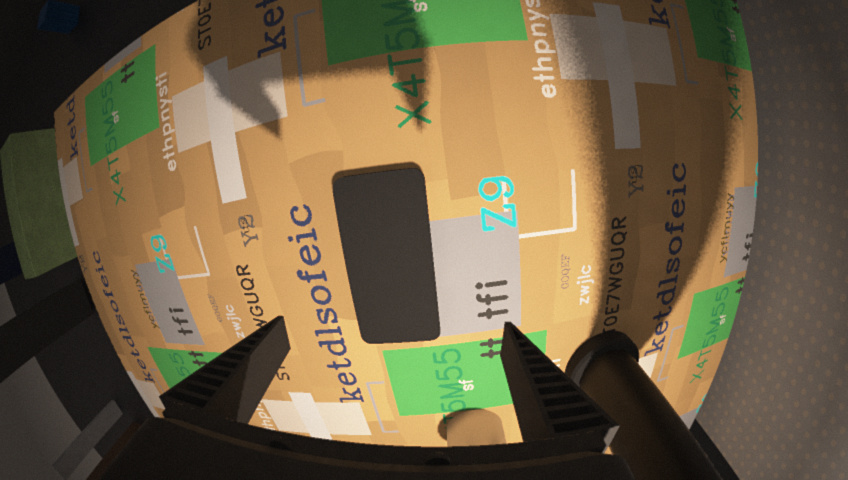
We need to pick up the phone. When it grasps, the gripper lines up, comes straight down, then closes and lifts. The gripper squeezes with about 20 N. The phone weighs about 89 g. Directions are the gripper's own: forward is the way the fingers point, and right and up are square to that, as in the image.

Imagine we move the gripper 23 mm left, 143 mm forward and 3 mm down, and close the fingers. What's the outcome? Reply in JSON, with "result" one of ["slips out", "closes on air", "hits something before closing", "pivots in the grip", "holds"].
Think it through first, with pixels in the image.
Open fingertips: (332, 239) and (436, 239)
Their height above the table: 14 mm
Way in: clear.
Between the pads: nothing. They close 5 mm short of it.
Answer: {"result": "closes on air"}
